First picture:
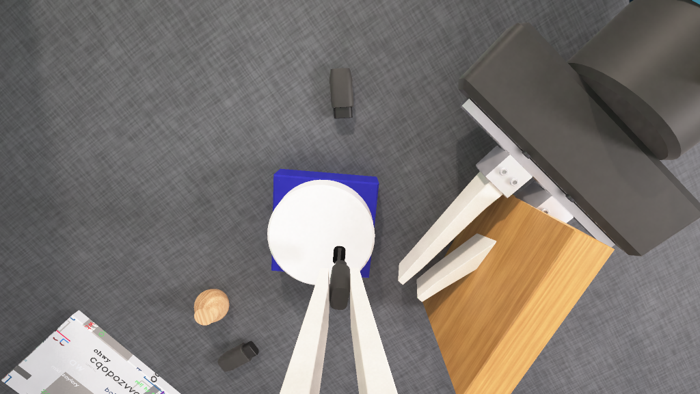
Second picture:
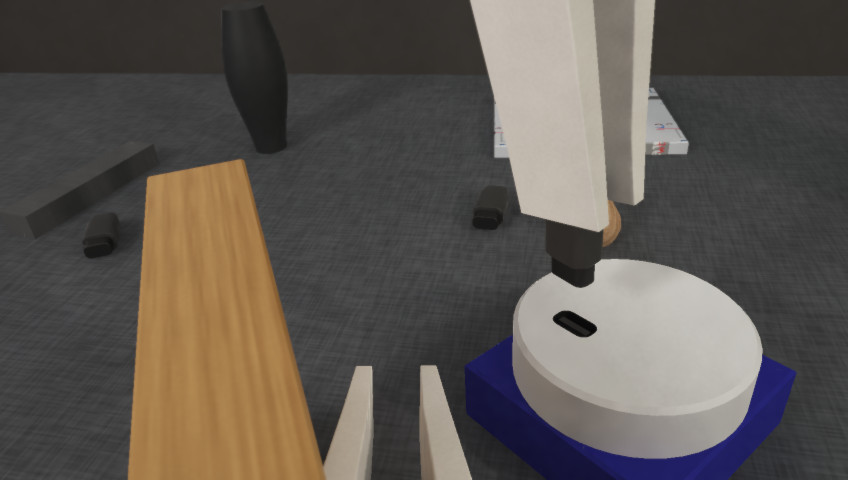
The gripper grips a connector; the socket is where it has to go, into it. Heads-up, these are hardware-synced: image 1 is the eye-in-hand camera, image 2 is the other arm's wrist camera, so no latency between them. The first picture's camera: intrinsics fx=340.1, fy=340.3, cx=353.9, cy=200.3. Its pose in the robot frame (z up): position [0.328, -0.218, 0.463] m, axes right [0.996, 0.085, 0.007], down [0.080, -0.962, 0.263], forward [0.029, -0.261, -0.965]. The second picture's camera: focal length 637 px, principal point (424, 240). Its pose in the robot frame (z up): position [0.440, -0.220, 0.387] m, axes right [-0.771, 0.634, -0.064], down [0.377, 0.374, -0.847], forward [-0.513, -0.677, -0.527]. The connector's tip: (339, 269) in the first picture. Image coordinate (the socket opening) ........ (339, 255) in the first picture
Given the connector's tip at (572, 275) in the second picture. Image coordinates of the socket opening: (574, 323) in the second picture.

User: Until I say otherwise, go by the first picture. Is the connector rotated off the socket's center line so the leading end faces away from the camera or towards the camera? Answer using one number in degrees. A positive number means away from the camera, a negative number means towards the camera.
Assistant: -1
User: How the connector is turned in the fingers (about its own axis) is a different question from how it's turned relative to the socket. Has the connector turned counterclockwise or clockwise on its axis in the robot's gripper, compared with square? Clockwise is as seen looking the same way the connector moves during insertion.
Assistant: Clockwise
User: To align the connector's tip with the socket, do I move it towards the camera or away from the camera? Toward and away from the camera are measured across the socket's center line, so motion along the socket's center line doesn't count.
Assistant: Towards
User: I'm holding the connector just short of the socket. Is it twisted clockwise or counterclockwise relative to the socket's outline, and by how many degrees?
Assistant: Clockwise, 5 degrees.
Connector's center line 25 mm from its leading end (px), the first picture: (339, 293)
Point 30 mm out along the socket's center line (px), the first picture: (337, 279)
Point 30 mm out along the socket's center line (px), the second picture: (581, 229)
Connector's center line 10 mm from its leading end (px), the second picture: (573, 243)
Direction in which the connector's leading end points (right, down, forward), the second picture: [0.10, 0.84, 0.53]
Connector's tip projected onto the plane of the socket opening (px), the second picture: (569, 323)
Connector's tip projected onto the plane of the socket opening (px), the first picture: (340, 257)
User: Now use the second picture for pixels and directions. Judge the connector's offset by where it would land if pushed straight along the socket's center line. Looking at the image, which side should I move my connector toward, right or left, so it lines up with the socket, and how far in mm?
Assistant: Right, 1.5 mm
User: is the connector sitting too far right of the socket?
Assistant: no
